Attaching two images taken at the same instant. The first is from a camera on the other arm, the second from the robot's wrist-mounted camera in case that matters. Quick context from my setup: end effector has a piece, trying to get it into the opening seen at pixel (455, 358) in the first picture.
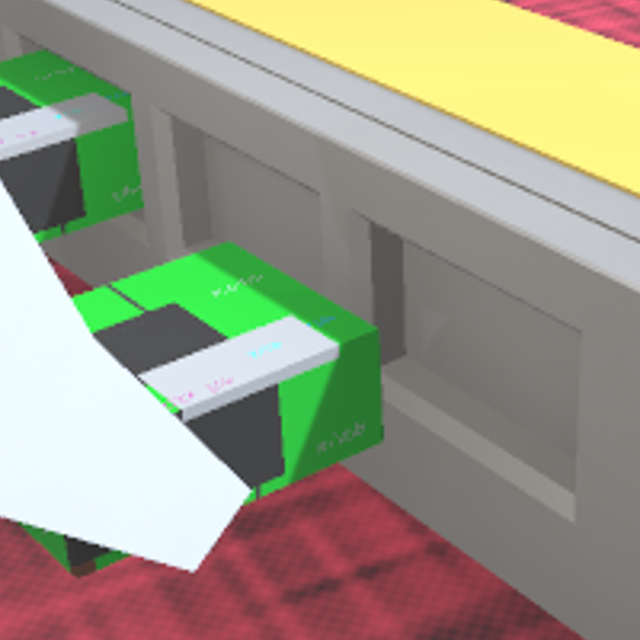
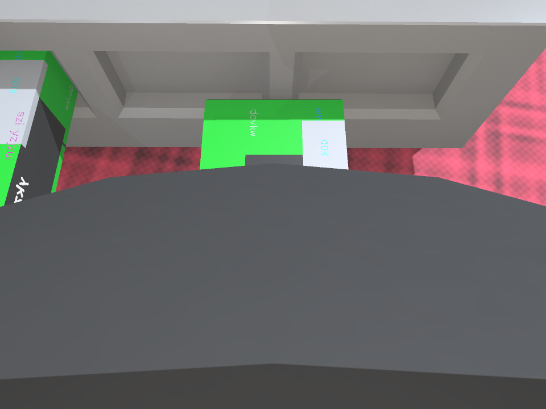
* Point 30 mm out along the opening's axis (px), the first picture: (248, 448)
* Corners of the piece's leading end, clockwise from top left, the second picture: (208, 99), (339, 99), (331, 133), (216, 133)
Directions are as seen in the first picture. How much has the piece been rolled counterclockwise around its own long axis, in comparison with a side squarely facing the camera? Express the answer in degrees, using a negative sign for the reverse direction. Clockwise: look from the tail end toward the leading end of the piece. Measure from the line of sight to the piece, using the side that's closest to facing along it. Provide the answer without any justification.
-33.8
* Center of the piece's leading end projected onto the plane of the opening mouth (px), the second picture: (274, 104)
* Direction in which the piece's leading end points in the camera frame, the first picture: [0.82, -0.36, 0.45]
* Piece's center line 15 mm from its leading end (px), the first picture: (211, 375)
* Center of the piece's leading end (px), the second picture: (274, 117)
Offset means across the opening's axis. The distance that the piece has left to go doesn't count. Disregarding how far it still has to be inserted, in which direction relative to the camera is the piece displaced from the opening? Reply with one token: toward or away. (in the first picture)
away
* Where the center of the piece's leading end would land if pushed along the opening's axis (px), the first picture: (332, 326)
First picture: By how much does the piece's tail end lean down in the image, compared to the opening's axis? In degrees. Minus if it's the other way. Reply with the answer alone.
0.0
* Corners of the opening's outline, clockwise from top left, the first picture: (356, 226), (568, 340), (562, 501), (363, 373)
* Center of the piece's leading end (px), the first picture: (307, 336)
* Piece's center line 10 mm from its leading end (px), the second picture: (274, 151)
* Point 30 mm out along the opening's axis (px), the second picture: (389, 200)
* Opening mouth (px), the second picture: (376, 89)
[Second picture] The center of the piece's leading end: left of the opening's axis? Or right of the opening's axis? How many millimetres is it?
26.0 mm left
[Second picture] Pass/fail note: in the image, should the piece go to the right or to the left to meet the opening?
To the right
